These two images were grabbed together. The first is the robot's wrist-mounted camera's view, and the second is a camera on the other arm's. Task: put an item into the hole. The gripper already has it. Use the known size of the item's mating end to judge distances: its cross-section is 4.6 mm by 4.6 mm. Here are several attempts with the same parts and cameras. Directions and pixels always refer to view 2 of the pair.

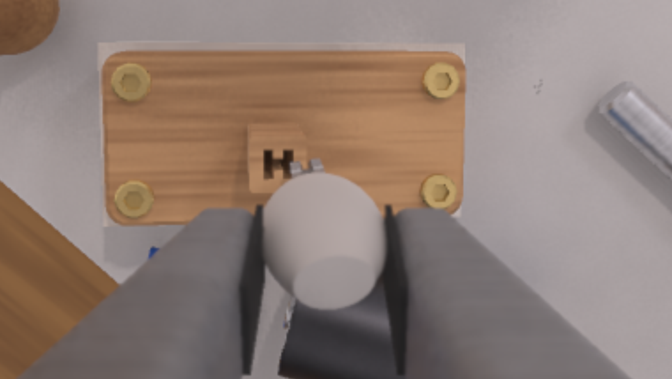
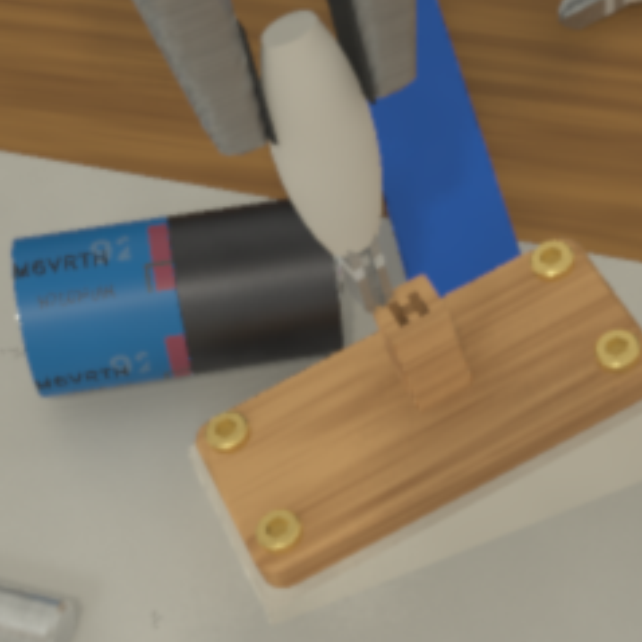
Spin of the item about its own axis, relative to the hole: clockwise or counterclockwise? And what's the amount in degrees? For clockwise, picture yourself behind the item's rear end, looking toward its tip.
counterclockwise, 9 deg
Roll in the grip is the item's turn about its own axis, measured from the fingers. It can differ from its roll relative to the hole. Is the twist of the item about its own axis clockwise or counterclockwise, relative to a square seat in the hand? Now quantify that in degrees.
counterclockwise, 9 deg
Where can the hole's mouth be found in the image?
(408, 308)
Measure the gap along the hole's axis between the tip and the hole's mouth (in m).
0.0034 m

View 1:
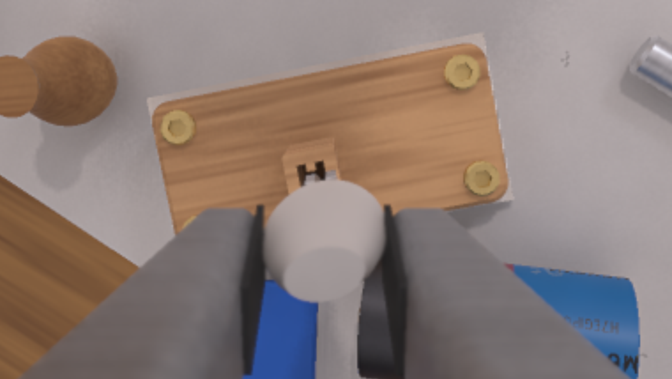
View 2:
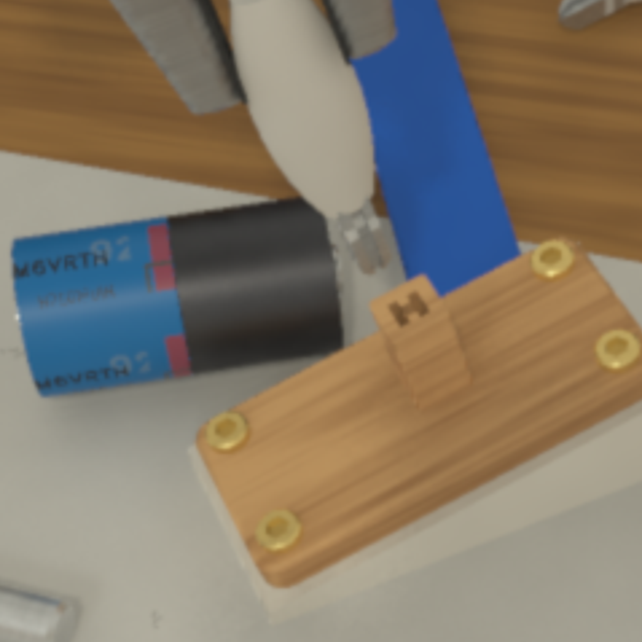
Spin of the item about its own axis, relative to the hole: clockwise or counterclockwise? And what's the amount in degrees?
counterclockwise, 2 deg
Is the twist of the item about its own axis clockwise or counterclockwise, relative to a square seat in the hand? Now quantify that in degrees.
counterclockwise, 13 deg
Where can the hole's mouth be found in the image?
(408, 308)
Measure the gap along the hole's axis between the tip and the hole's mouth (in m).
0.0114 m

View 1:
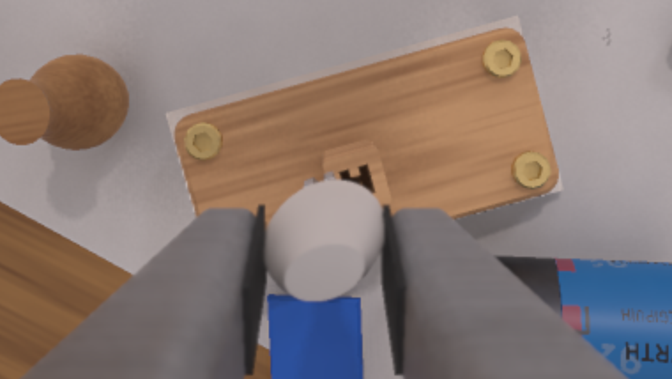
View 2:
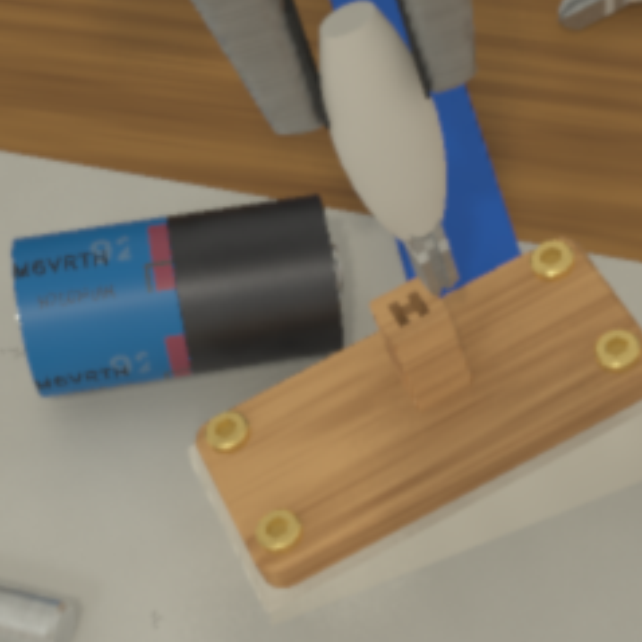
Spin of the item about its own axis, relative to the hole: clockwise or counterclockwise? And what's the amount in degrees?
counterclockwise, 4 deg
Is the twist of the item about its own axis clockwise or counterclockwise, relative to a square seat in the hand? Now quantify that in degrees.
counterclockwise, 19 deg
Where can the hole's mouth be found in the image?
(408, 308)
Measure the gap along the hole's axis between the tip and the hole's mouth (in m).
0.0022 m

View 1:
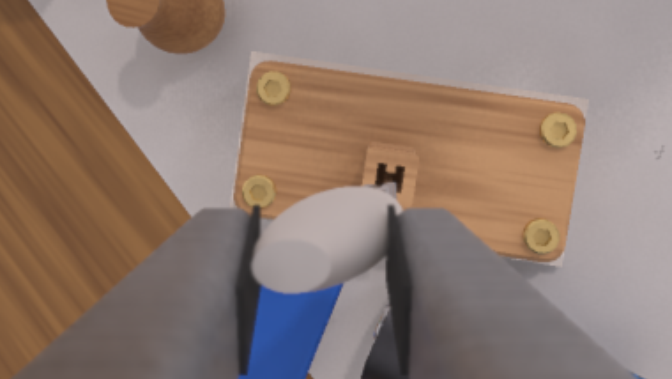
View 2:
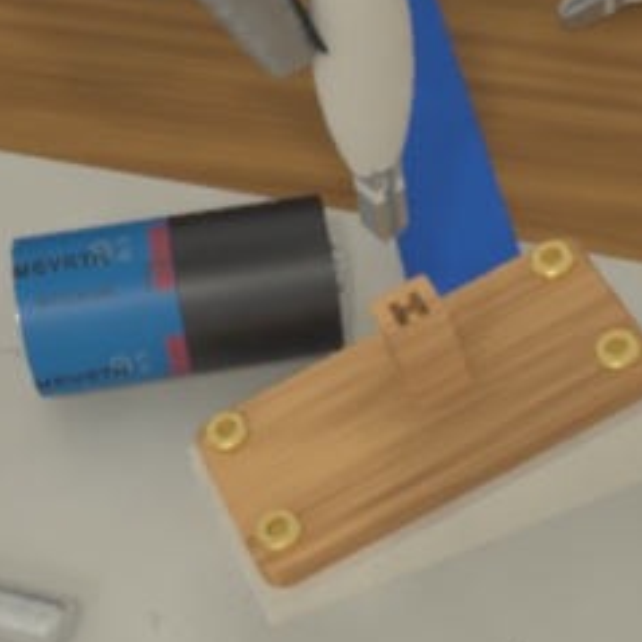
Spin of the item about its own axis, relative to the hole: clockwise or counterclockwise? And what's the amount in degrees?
counterclockwise, 14 deg
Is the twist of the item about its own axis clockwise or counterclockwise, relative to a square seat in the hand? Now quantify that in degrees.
counterclockwise, 5 deg
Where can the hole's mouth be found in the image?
(408, 308)
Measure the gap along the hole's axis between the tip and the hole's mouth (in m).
0.0146 m

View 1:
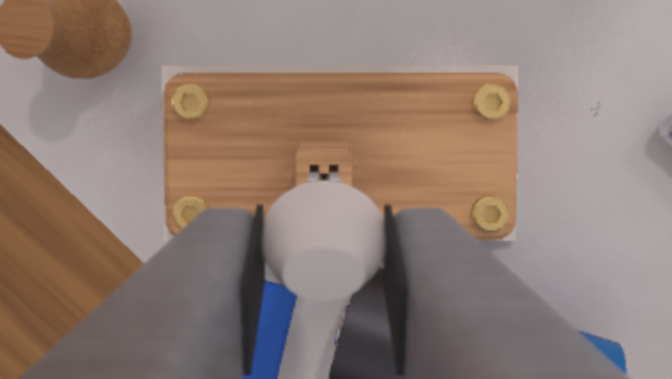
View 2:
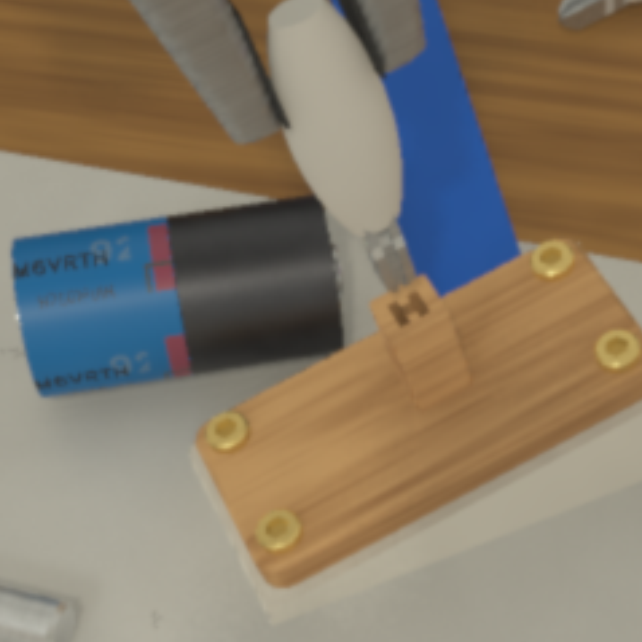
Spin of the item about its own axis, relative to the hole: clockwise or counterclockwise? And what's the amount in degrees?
0 deg
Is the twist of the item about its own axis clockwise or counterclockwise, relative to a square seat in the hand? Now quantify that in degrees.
0 deg
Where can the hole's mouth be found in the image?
(408, 308)
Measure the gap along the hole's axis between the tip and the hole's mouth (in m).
0.0058 m
